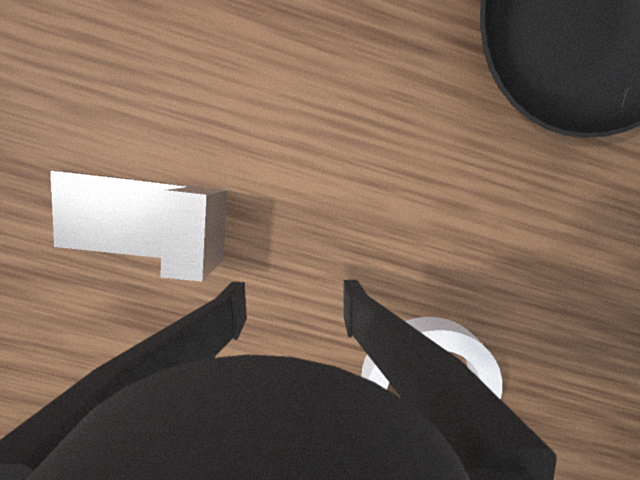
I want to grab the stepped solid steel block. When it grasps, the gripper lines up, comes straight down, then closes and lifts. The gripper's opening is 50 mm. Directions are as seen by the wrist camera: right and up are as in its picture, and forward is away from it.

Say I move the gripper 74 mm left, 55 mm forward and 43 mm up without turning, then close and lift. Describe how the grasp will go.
It's held firmly, and lifts cleanly.

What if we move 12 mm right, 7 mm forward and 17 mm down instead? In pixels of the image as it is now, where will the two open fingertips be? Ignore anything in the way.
[270, 329] and [363, 327]

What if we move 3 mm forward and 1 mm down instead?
[247, 302] and [343, 300]

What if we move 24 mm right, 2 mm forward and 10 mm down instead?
[294, 317] and [389, 315]

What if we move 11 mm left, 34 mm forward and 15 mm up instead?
[240, 266] and [322, 265]
